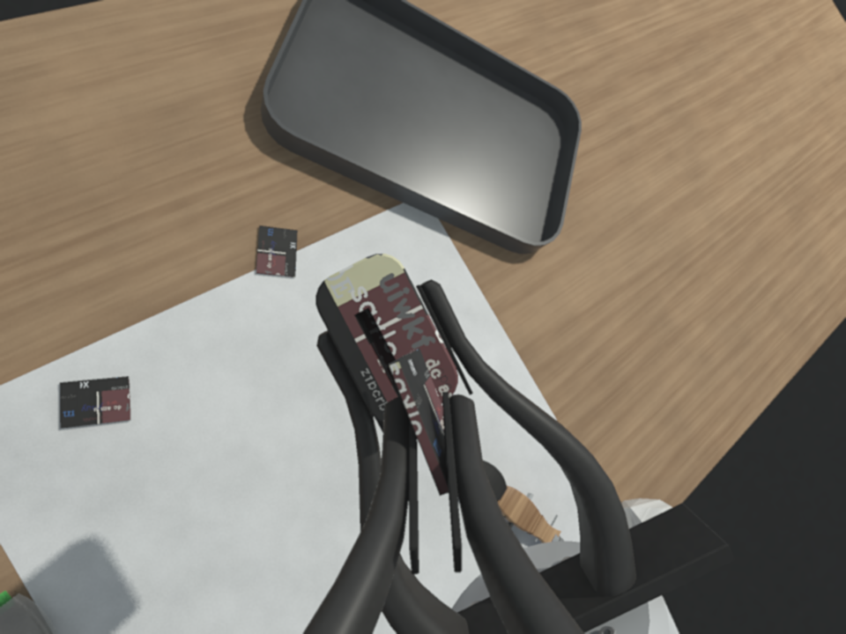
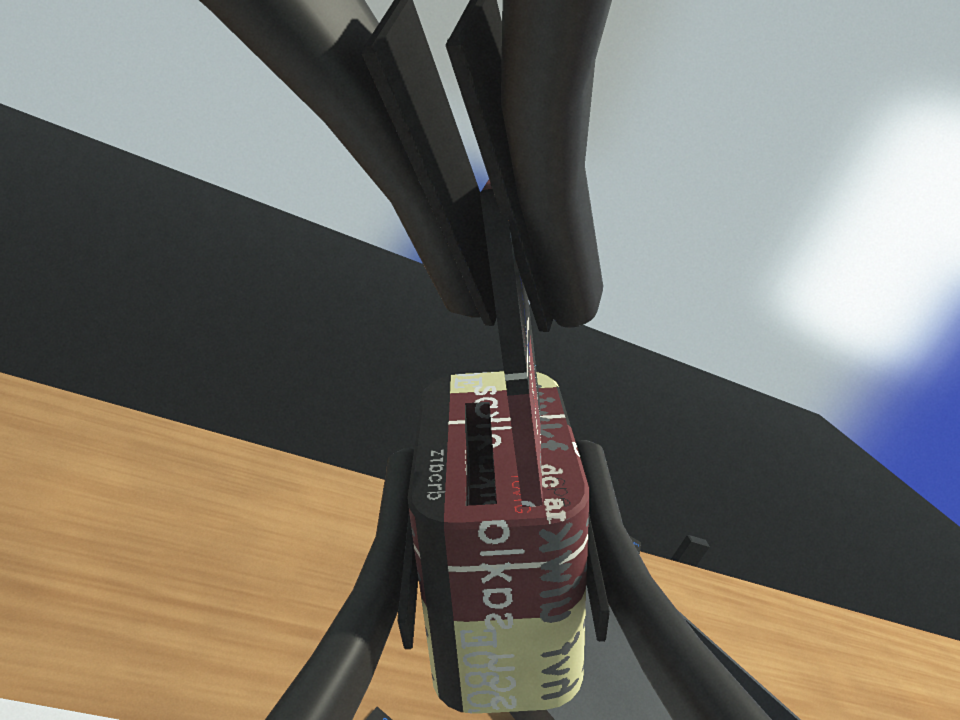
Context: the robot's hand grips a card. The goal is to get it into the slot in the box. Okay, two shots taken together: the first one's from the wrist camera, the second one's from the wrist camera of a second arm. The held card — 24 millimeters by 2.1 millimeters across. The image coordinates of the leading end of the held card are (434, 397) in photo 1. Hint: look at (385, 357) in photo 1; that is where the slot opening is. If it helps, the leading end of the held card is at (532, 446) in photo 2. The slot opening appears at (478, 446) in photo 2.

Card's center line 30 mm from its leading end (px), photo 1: (420, 425)
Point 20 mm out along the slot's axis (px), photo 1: (378, 368)
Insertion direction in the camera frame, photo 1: [0.00, -0.03, 1.00]
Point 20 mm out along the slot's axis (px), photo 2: (470, 321)
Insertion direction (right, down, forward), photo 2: [0.05, 0.90, 0.44]
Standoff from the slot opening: 8.4 mm
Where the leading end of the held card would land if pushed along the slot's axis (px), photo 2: (533, 501)
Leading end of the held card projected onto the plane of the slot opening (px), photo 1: (433, 391)
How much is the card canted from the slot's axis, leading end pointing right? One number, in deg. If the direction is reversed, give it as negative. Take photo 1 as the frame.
6
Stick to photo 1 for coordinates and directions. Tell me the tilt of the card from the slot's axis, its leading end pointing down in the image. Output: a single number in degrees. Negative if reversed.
1
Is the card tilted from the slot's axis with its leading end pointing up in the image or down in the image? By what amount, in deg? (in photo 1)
Down, 1°
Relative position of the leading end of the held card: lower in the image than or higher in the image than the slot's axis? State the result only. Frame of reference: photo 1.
Lower
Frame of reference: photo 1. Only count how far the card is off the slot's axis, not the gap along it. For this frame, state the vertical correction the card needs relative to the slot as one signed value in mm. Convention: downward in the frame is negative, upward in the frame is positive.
+8.3 mm
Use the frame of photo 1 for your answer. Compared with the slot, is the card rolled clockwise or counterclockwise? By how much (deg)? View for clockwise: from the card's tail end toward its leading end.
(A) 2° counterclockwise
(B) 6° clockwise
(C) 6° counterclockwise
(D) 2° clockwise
B
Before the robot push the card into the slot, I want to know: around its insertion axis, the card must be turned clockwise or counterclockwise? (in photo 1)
Counterclockwise
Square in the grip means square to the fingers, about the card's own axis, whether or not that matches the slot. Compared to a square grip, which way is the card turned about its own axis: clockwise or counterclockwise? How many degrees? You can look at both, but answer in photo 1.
Counterclockwise, 19°
